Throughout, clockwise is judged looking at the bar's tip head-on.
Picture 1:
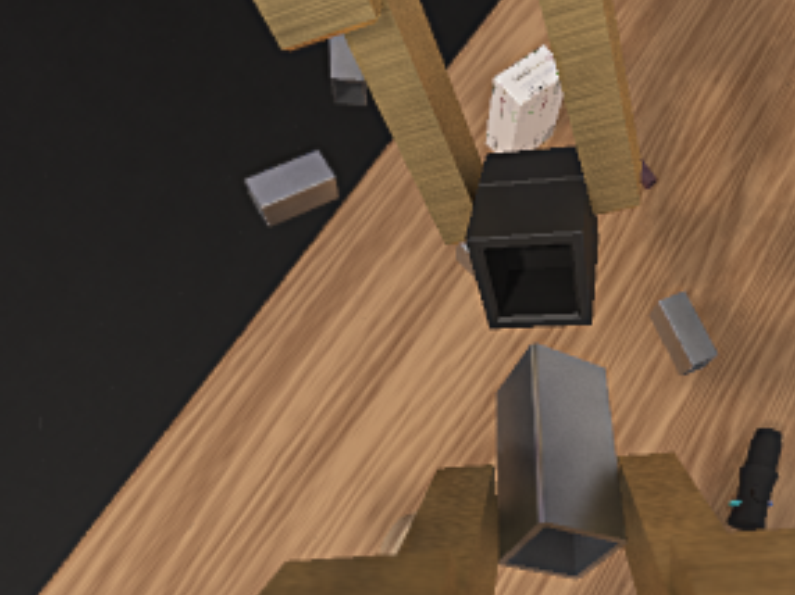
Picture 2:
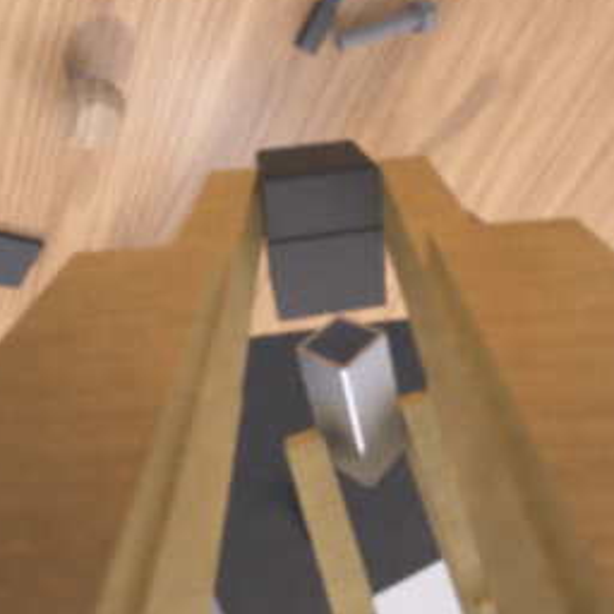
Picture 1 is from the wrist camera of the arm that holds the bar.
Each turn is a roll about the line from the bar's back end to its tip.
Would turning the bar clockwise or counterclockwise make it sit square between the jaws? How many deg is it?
Clockwise, 32°

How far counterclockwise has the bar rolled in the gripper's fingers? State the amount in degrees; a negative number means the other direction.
32
